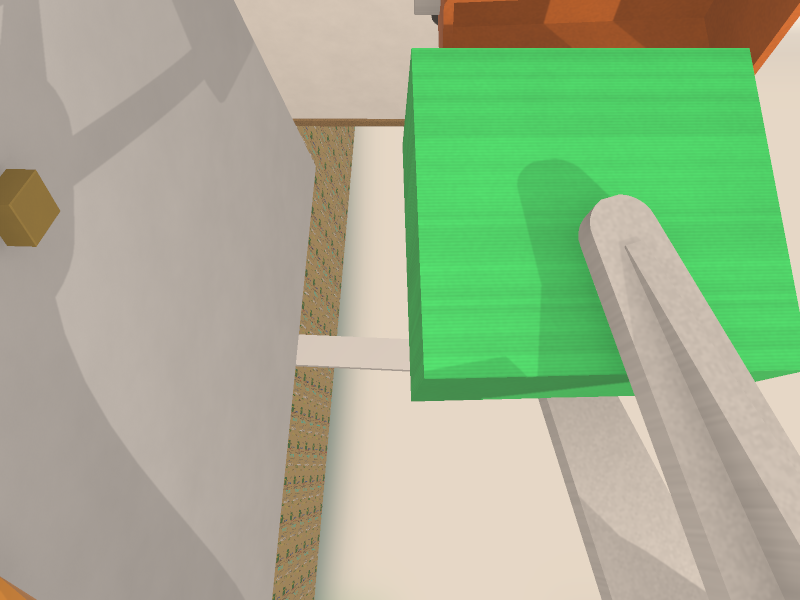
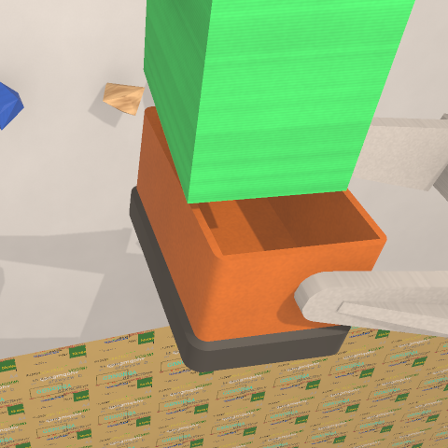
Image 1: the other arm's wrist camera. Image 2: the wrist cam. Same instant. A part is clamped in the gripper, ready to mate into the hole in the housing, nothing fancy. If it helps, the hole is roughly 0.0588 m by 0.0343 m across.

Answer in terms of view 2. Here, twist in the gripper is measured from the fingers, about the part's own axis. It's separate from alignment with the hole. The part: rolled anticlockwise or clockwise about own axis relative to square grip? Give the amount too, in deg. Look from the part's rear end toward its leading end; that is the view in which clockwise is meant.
3.6° anticlockwise
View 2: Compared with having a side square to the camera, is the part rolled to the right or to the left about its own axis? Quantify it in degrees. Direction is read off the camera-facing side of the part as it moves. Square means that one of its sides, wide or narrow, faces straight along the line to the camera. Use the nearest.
19.7° right
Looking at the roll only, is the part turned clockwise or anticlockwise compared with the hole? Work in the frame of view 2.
Clockwise
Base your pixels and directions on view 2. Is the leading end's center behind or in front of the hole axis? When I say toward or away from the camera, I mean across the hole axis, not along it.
Behind
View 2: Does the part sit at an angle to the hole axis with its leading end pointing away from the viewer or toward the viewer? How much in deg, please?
2.4° away
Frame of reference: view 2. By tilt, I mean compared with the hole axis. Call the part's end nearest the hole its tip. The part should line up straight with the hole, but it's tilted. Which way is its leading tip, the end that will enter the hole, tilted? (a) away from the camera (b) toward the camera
a
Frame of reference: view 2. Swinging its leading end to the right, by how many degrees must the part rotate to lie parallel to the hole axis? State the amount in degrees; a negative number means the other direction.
-2.3
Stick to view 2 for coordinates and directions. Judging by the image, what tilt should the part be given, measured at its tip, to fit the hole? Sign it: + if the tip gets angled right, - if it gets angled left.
-2.3°
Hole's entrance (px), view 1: [603, 62]
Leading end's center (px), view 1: [555, 101]
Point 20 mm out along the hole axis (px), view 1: [615, 154]
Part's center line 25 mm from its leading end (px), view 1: [567, 222]
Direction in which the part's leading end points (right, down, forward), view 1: [-0.03, -0.97, 0.25]
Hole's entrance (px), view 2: [250, 165]
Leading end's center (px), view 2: [231, 122]
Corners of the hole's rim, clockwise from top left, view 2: [149, 109], [270, 100], [380, 238], [223, 255]
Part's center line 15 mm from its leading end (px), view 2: [241, 63]
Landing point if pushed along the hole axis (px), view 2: [226, 145]
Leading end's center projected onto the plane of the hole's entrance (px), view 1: [552, 73]
